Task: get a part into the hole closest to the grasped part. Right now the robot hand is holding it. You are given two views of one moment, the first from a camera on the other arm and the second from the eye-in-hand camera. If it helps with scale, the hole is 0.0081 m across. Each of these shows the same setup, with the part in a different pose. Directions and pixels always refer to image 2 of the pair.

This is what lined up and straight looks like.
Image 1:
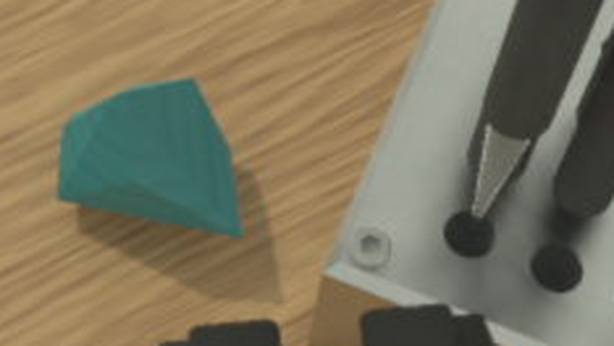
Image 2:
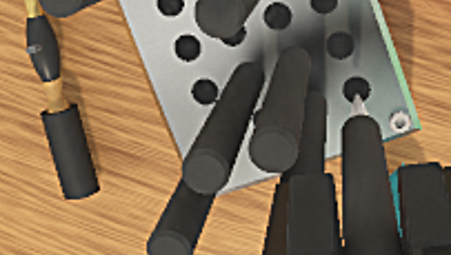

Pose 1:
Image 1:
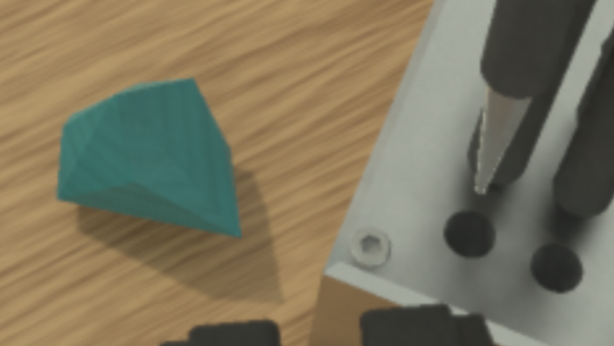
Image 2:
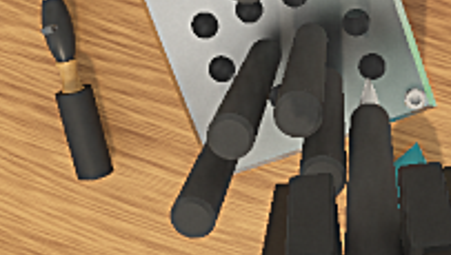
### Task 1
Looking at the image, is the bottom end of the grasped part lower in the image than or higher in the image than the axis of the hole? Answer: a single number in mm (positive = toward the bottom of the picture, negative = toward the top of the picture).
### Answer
1
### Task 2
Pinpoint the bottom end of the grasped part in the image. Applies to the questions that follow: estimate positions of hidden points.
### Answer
[368, 81]
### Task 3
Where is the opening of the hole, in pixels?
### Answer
[372, 66]

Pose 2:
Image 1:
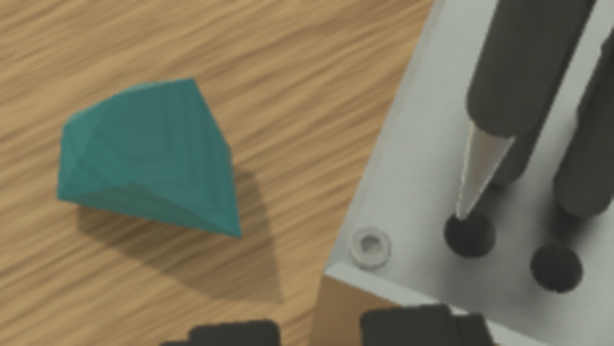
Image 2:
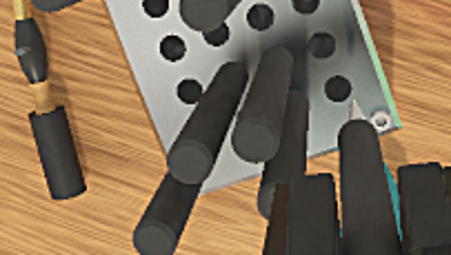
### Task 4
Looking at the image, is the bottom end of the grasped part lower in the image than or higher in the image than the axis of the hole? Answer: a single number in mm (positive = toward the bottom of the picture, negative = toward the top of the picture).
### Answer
1
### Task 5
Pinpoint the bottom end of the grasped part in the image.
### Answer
[353, 102]
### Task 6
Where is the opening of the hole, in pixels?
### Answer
[337, 89]

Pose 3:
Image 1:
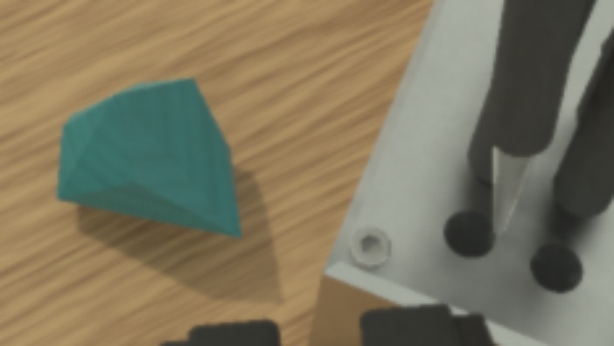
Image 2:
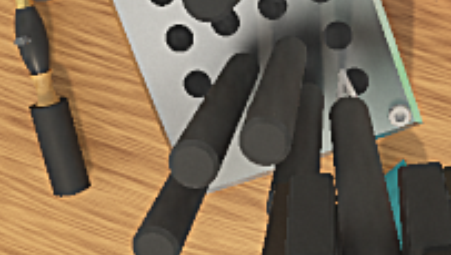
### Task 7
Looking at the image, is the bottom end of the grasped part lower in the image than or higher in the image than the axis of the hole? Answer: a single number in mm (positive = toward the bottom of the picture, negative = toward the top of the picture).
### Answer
-3
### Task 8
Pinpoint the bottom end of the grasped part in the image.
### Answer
[342, 71]
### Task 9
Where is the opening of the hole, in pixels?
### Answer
[354, 81]
